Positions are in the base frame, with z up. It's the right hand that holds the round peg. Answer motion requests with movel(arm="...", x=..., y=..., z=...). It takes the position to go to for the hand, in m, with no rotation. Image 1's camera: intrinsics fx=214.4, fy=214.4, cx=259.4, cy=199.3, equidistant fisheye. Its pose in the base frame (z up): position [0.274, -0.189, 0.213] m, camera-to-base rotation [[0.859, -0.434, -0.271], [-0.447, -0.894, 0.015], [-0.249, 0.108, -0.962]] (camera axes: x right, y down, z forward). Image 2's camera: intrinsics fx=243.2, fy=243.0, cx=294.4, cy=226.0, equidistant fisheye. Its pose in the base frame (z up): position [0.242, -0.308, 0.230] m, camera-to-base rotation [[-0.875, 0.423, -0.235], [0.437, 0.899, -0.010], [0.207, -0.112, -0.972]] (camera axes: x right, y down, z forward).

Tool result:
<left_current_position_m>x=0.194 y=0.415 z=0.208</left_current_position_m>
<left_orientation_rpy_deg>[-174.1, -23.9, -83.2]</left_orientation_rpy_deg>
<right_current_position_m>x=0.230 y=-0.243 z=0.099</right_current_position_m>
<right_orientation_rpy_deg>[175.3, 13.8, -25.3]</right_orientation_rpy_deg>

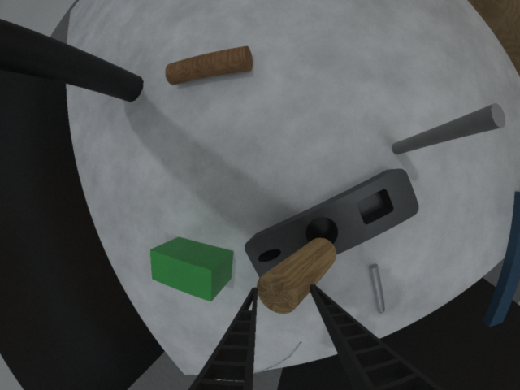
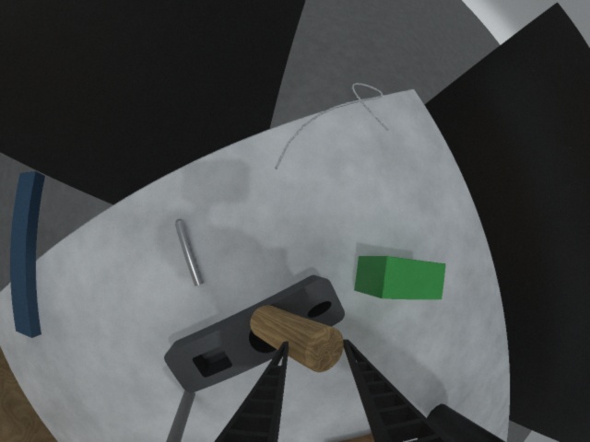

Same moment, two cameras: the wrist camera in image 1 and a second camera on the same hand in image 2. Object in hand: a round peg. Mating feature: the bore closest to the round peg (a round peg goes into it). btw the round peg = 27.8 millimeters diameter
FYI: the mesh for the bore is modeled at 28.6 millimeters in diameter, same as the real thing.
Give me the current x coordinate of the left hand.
0.194 m
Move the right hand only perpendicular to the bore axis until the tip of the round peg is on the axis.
movel(arm="right", x=0.237, y=-0.228, z=0.099)
